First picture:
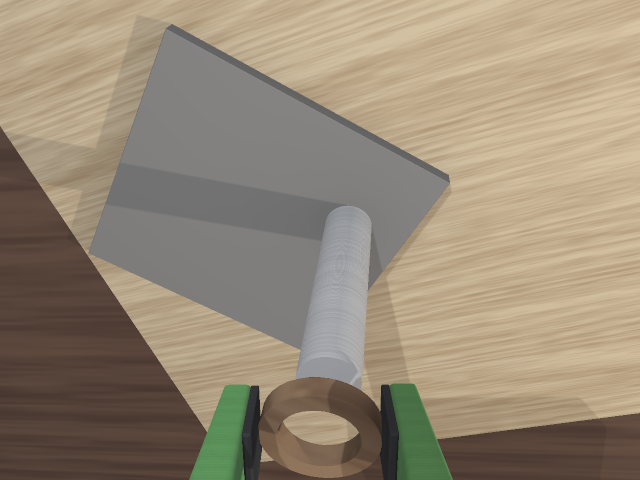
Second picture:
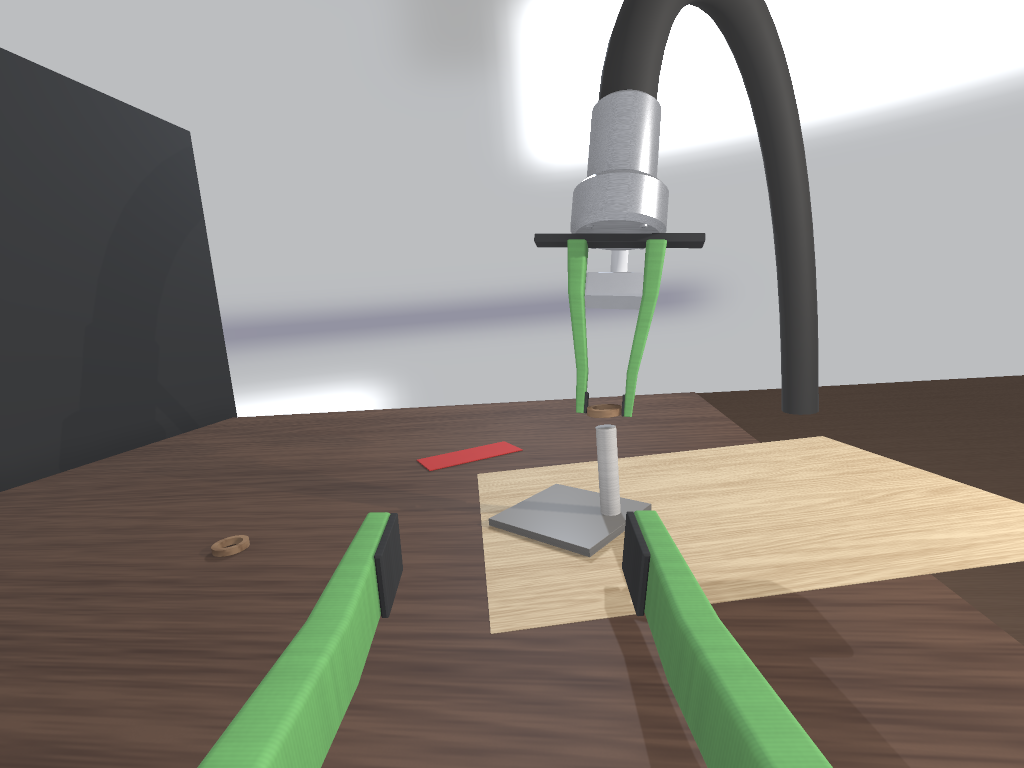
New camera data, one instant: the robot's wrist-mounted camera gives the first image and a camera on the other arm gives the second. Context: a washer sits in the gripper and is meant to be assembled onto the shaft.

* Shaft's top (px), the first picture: x=328, y=381
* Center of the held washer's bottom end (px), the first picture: x=321, y=418
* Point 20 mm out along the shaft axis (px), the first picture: x=317, y=467
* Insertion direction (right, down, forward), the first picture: [0.11, -0.55, 0.83]
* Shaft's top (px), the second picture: x=605, y=427
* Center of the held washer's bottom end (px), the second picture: x=604, y=414
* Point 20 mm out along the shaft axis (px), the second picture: x=604, y=397
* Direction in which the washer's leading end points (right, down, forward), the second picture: [0.08, 0.99, 0.14]
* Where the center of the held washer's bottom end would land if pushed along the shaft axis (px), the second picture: x=605, y=427
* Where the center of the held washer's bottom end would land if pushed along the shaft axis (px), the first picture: x=326, y=383
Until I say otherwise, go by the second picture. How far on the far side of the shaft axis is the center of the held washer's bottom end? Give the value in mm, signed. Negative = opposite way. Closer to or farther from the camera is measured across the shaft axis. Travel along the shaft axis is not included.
-0.7
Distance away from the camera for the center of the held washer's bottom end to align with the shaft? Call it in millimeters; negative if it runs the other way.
0.7
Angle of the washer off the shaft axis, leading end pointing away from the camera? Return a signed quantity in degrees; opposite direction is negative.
0
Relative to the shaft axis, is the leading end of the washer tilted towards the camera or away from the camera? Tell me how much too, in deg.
0 deg
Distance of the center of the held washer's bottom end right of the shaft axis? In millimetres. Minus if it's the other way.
-0.5
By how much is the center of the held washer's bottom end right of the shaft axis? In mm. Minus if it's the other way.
-0.5
